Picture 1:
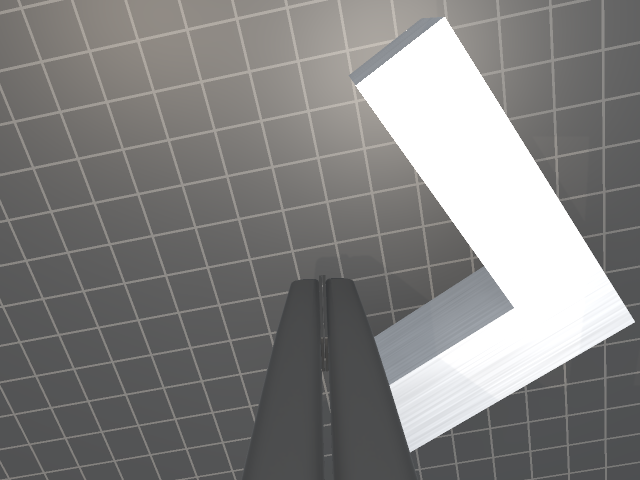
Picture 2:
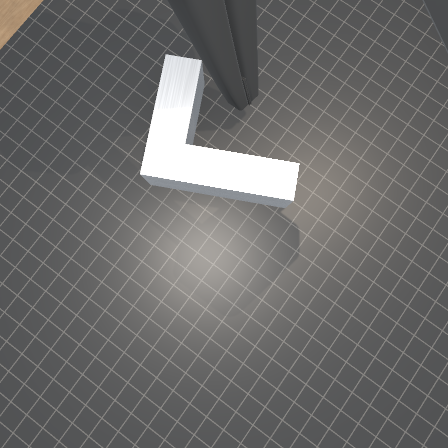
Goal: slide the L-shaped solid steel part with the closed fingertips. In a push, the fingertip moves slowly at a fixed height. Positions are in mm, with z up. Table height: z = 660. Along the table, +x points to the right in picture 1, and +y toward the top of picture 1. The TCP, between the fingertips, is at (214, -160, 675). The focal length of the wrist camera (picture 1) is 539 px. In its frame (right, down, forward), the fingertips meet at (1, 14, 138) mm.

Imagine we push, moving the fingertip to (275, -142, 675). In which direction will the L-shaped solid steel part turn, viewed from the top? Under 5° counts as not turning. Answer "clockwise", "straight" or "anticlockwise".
clockwise

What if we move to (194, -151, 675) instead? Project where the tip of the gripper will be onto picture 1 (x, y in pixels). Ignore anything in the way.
(241, 258)
